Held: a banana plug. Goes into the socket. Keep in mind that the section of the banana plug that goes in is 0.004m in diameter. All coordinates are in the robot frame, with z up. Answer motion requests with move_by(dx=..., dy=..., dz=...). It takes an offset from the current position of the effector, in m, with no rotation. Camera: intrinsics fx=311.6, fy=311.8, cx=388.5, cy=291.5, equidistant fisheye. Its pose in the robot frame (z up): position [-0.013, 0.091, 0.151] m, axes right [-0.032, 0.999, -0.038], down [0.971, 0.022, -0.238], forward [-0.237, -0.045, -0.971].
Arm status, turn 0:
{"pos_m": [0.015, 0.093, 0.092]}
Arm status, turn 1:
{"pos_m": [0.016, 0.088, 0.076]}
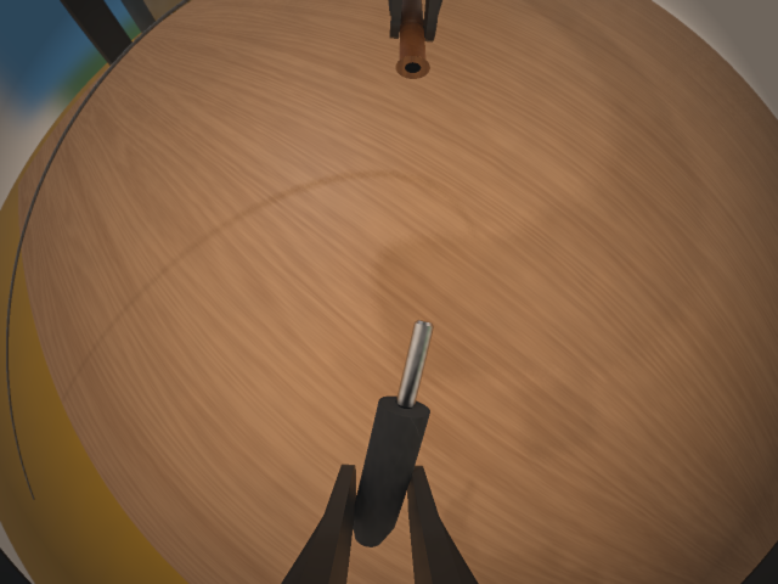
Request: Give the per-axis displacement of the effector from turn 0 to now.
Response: [0.001, -0.005, -0.016]

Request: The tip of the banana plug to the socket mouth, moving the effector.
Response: move_by(dx=-0.069, dy=-0.002, dz=0.006)
